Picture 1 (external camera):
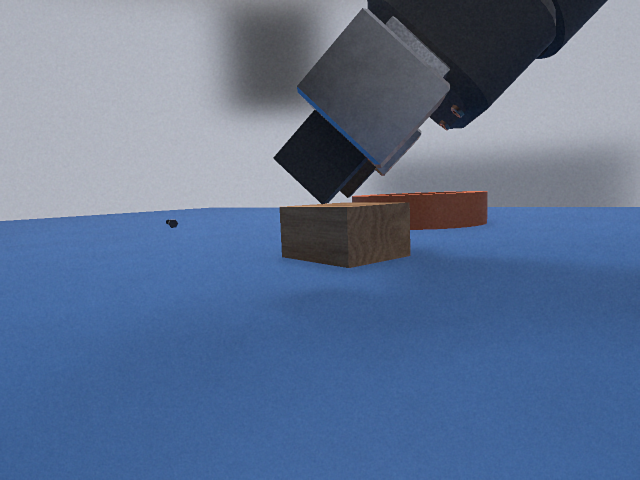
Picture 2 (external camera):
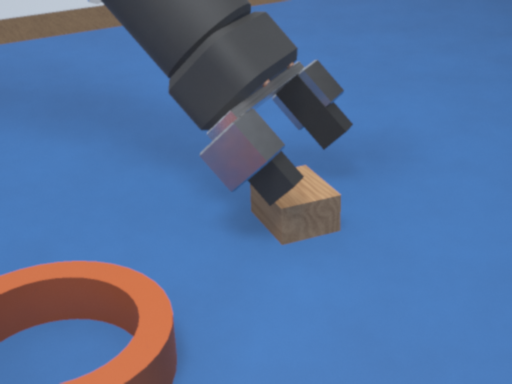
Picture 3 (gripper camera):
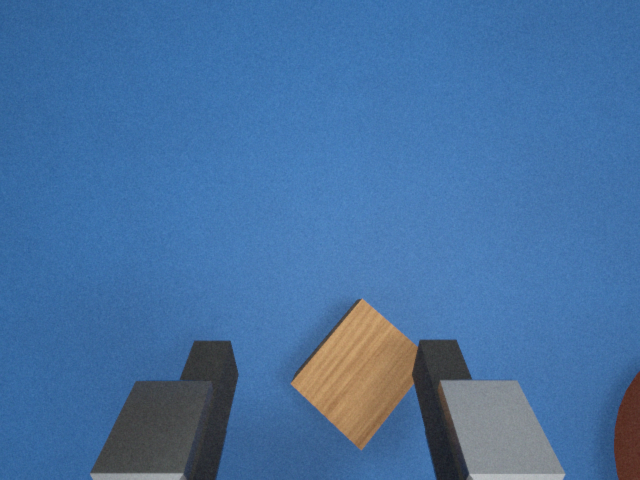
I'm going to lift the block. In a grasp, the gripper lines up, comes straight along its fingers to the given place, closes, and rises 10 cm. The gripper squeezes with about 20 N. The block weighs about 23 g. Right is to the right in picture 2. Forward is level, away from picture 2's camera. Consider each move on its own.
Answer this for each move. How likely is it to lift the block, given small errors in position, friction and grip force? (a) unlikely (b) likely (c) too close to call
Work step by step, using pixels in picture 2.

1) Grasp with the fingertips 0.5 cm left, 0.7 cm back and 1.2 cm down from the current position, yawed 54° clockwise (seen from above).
Open fingertips: [248, 193] and [362, 180]
Their height above the table: 2.0 cm
Way in: clear.
The fingers overlap it by 1.4 cm from their tips.
Width at the pads: 3.7 cm
Once gripped, the pads press on it head-on.
Weight: about 23 g
Center of mass: [294, 203]
The pads can hold that.
Answer: b

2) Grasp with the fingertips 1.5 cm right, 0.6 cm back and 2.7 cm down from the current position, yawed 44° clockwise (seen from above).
Open fingertips: [288, 218] and [392, 196]
Their height above the table: 0.6 cm
Way in: a finger hits the block at [269, 173].
Answer: a

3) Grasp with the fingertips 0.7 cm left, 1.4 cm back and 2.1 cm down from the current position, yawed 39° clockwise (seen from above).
Open fingertips: [249, 220] and [353, 193]
Their height above the table: 1.1 cm
Way in: clear.
The fingers overlap it by 2.7 cm from their tips.
Width at the pads: 3.6 cm
Once gripped, the pads press on it head-on.
Weight: about 23 g
Center of mass: [294, 203]
The pads can hold that.
Answer: b

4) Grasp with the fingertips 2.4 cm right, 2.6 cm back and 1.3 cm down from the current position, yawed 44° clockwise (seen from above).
Open fingertips: [305, 214] and [414, 191]
Their height above the table: 1.9 cm
Way in: a finger hits the block at [292, 194].
Answer: a

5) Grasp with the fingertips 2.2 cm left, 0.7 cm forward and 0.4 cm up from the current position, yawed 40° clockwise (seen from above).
Open fingertips: [223, 163] and [327, 140]
Their height above the table: 3.7 cm
Way in: clear.
Between the pads: nothing. They close 0.9 cm short of it.
Answer: a

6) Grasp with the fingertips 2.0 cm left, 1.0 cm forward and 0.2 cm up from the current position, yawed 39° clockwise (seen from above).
Open fingertips: [226, 164] and [329, 142]
Their height above the table: 3.5 cm
Way in: clear.
Between the pads: nothing. They close 0.8 cm short of it.
Answer: a
